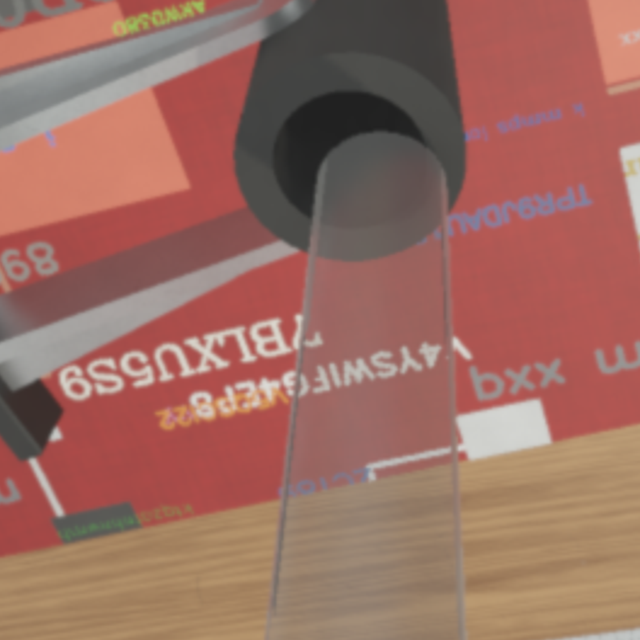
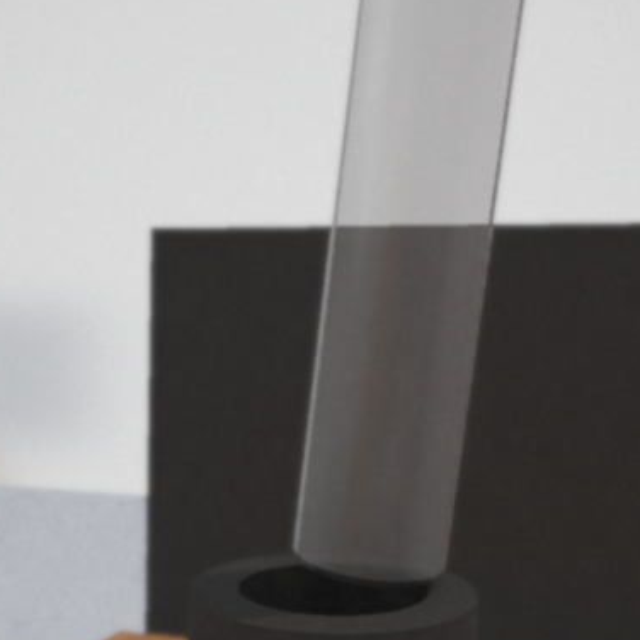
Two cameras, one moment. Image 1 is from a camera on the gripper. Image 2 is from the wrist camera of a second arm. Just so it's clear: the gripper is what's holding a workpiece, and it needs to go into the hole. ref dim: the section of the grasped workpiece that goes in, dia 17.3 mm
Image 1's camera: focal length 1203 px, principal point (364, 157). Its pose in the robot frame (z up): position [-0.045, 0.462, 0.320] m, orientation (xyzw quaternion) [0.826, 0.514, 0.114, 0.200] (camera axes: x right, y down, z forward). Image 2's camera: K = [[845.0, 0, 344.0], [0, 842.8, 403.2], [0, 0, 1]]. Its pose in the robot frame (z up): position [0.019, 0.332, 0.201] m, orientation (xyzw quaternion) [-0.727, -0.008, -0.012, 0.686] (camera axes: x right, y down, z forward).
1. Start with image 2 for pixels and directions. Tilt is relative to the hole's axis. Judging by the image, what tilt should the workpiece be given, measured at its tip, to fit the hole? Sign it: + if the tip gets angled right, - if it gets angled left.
5.4°

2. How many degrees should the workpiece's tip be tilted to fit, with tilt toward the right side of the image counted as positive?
5.4°

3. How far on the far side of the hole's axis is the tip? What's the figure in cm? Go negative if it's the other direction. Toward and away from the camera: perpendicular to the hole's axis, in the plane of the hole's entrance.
0.30

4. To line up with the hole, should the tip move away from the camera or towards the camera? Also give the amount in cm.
towards, 0.30 cm

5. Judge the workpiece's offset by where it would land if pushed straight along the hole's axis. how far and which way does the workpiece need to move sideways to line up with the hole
3.8 mm left

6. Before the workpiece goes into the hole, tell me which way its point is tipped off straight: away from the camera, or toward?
Away

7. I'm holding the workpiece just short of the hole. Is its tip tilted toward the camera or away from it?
Away from the camera.
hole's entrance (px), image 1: (350, 161)
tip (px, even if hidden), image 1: (381, 183)
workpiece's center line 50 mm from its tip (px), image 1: (371, 465)
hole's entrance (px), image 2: (333, 586)
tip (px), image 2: (367, 563)
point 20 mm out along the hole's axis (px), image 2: (338, 407)
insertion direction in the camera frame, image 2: [-0.03, 1.00, 0.06]
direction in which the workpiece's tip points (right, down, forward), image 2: [-0.12, 0.99, 0.12]
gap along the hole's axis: 0.20 cm
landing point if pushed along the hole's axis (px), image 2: (367, 580)
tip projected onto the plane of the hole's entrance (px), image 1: (381, 176)

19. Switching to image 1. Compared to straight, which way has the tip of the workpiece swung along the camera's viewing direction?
Toward the camera

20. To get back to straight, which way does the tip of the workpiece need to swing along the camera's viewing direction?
Away from the camera
